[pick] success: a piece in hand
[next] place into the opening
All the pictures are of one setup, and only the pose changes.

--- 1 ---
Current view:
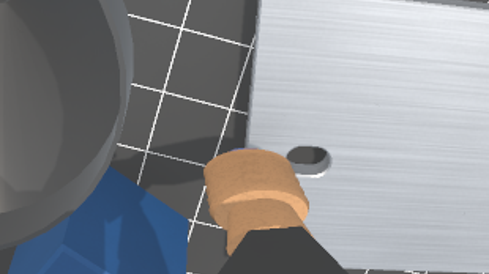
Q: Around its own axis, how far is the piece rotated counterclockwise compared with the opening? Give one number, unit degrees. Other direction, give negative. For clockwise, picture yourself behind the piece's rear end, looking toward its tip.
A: 4.7
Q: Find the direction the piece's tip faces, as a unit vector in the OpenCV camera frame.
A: [-0.11, -0.36, 0.93]
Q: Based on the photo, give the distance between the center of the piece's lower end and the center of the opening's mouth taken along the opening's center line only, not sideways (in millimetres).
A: 3 mm

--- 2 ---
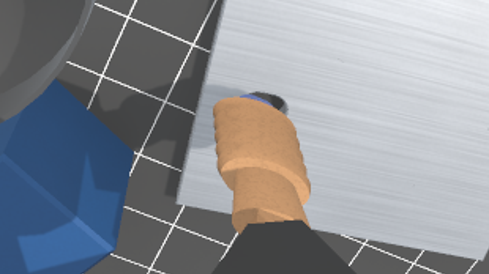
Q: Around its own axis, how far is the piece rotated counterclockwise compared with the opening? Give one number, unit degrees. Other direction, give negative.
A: -12.9
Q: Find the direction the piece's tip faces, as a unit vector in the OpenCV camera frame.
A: [-0.08, -0.54, 0.84]
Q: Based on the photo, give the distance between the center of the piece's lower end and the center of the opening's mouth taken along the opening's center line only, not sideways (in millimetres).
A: 5 mm

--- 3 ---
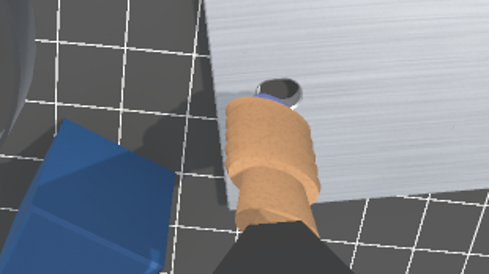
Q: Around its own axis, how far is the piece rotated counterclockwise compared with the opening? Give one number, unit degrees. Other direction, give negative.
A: -28.5
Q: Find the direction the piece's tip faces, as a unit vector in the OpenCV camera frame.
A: [-0.03, -0.54, 0.84]
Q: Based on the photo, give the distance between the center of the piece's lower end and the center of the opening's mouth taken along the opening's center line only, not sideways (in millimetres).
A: 7 mm
